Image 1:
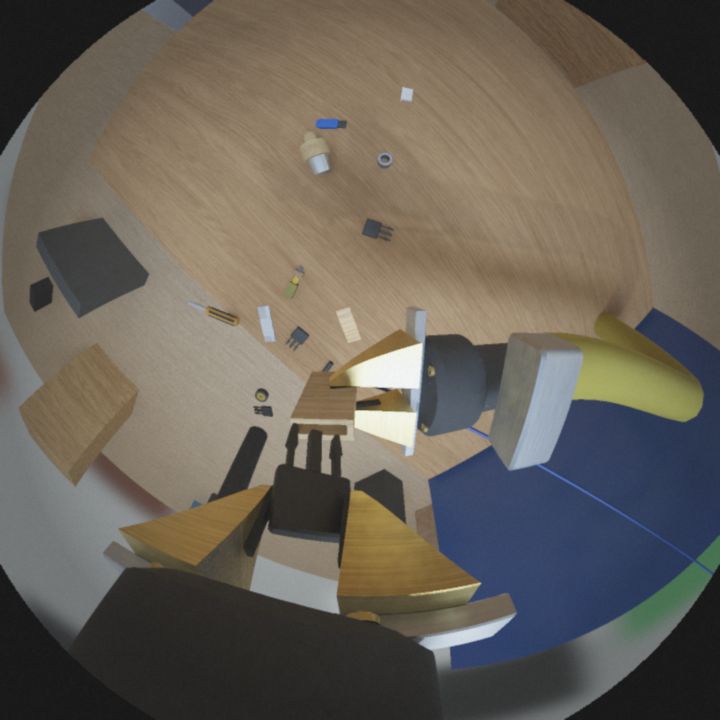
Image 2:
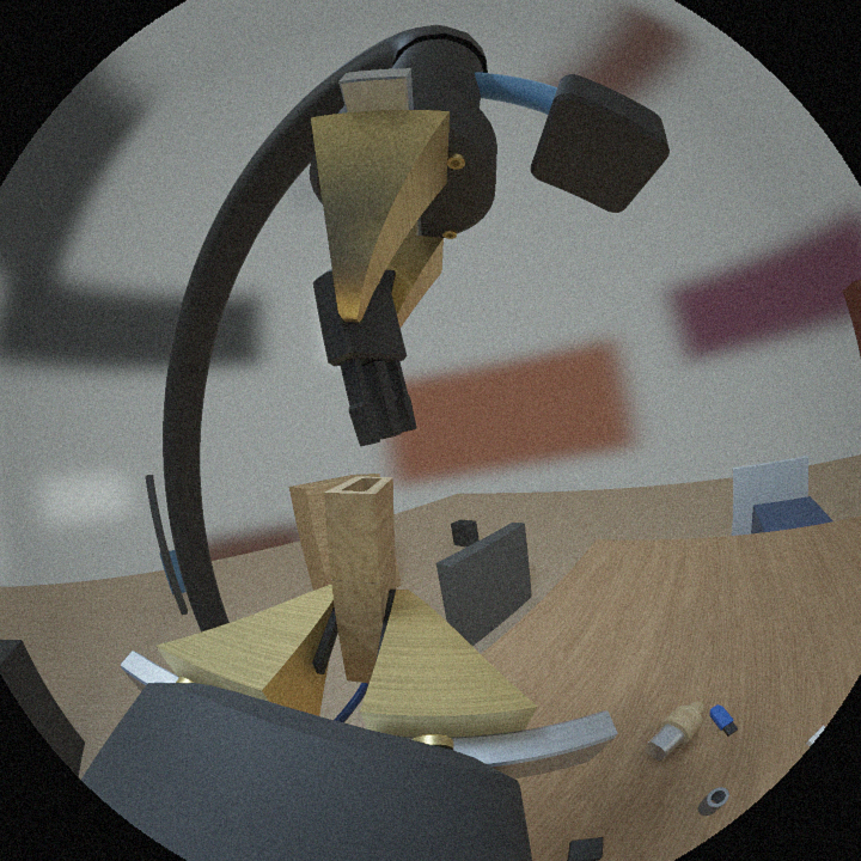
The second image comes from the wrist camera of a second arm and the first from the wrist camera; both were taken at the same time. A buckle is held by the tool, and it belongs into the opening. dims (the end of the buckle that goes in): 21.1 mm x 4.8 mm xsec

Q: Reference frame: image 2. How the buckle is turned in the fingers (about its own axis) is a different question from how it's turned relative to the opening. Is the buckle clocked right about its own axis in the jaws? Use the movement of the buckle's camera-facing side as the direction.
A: no
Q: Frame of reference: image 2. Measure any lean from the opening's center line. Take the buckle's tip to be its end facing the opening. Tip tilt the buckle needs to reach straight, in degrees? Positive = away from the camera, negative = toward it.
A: -3°
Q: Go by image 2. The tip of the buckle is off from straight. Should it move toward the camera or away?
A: toward
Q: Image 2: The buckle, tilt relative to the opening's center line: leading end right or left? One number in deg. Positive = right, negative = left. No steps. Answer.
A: 15
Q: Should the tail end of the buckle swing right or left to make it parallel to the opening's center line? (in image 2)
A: right
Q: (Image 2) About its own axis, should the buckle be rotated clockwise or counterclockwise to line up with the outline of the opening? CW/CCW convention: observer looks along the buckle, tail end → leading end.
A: counterclockwise
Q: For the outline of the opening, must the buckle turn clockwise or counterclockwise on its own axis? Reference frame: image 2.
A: counterclockwise
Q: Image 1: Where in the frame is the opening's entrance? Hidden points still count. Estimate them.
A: (321, 429)
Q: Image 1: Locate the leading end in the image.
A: (315, 432)
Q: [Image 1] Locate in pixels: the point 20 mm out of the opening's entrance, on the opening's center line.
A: (314, 460)
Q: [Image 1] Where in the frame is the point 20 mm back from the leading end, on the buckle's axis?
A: (313, 477)
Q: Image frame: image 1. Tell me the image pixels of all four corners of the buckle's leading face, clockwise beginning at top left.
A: (293, 422), (340, 435), (335, 442), (289, 429)
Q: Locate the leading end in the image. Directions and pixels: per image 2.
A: (390, 436)
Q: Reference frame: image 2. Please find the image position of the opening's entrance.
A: (364, 483)
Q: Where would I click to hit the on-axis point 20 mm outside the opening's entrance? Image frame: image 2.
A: (363, 402)
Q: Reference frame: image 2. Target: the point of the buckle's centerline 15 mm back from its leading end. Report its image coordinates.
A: (375, 377)
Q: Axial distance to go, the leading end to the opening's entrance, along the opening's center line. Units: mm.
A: 11.6 mm
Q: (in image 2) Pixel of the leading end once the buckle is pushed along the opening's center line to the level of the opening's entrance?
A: (391, 483)
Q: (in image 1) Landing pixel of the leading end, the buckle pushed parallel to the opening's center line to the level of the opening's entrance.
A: (319, 416)
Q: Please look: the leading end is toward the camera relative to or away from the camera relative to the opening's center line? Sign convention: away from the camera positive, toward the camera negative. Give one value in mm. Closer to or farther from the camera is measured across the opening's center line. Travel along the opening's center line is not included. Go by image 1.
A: -6.4
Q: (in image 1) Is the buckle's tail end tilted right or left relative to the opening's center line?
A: right
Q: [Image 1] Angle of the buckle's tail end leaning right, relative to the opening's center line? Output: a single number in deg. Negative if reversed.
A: 9
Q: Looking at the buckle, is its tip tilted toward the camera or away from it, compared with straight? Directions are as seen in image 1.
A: toward
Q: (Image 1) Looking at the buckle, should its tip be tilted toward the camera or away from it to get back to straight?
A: away
